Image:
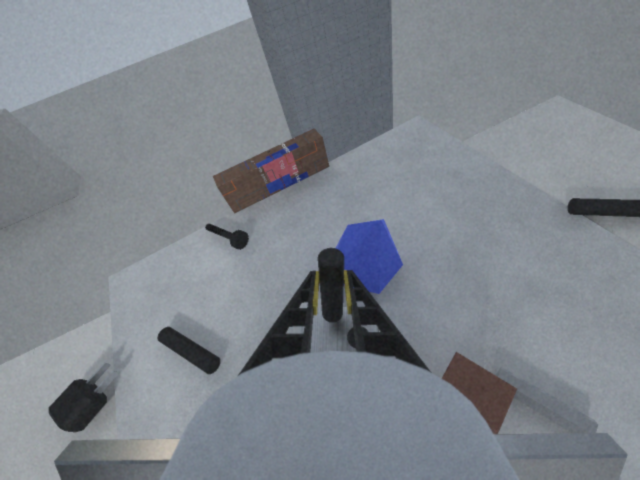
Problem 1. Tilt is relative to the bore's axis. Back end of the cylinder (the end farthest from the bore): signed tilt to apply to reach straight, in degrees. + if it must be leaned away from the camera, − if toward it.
-2°

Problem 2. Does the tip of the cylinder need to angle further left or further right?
Further right

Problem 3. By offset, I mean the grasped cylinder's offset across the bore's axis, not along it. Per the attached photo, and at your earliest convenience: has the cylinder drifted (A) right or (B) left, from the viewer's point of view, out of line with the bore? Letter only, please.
B

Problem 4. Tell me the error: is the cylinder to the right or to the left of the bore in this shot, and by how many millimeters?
To the left, 11 millimeters

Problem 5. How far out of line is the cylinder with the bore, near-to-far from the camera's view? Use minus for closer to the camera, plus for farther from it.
+18 mm

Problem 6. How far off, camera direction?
18 mm too far from the camera.
